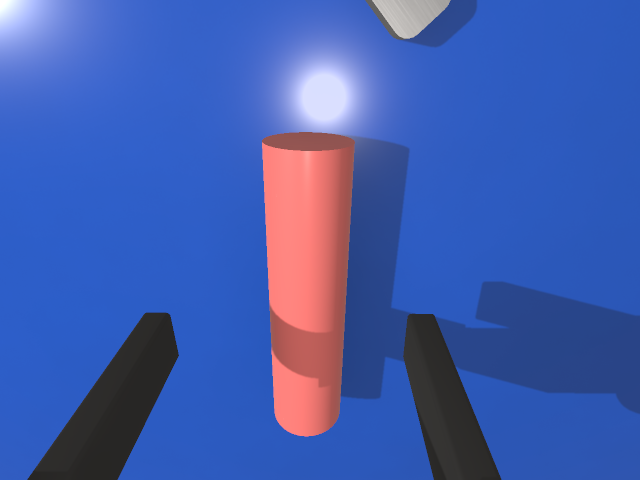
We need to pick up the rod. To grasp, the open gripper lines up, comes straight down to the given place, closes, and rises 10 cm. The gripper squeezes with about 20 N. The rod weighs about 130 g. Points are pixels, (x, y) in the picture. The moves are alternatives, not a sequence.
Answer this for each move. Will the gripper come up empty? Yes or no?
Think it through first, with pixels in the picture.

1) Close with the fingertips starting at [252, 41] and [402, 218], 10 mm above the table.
Way in: clear.
The fingers overlap it by 26 mm from their tips.
They meet a corner or a slope.
That's too steep for friction to hold.
Answer: Yes

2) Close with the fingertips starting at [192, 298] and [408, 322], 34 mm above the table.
Way in: clear.
The fingers overlap it by 2 mm from their tips.
They meet a corner or a slope.
That's too steep for friction to hold.
Answer: Yes

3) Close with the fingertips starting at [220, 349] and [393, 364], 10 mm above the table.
Way in: clear.
The fingers overlap it by 26 mm from their tips.
Width at the pads: 37 mm
Once gripped, the pads press on it head-on.
Weight: about 130 g
Center of mass: [307, 296], 44 mm horizontally from the middle of where it's gripped
The pads can hold that.
Answer: No

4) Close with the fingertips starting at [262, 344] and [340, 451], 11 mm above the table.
Way in: a finger hits the rod at [276, 360].
Answer: Yes

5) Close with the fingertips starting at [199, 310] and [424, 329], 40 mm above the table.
Way in: clear.
Between the pads: nothing. They close 4 mm short of it.
Answer: Yes

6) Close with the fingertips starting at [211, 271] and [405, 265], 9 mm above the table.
Way in: clear.
The fingers overlap it by 27 mm from their tips.
Width at the pads: 36 mm
Once gripped, the pads press on it head-on.
Weight: about 130 g
Center of mass: [307, 296], 10 mm horizontally from the middle of where it's gripped
The pads can hold that.
Answer: No
